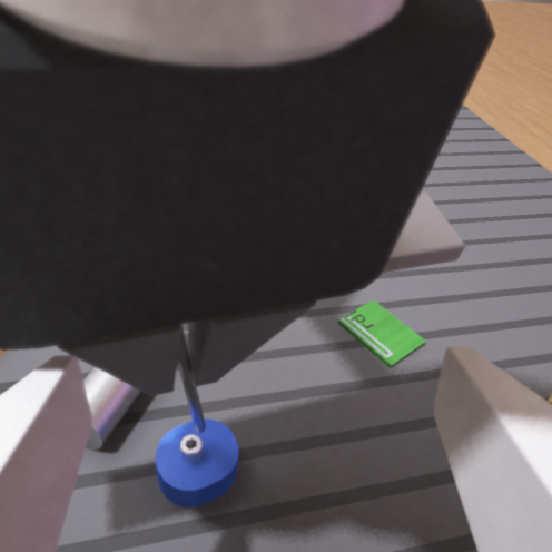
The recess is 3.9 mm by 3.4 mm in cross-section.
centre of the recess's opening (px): (191, 443)

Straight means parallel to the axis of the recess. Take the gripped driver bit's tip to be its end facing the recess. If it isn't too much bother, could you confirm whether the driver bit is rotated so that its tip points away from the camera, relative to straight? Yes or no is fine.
Yes

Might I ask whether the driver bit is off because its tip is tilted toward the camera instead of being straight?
No

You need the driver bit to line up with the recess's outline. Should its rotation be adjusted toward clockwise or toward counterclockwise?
It should be adjusted toward counterclockwise.

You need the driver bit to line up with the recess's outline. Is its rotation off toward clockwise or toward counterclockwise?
It's off toward clockwise.
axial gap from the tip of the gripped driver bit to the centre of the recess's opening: 3 mm
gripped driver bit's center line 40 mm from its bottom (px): (181, 352)

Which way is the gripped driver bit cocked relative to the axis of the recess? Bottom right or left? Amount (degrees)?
right, 7.4 deg

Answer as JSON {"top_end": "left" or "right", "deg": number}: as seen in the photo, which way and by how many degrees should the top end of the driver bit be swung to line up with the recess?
{"top_end": "right", "deg": 7.4}
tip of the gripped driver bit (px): (200, 428)
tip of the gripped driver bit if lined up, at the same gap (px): (191, 439)

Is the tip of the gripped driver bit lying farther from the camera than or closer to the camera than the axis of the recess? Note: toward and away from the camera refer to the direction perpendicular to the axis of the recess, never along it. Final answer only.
farther

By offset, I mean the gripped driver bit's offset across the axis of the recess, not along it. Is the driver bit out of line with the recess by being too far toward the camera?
No
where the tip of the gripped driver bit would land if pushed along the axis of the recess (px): (200, 433)
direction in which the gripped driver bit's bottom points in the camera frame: [0.03, 0.74, 0.68]
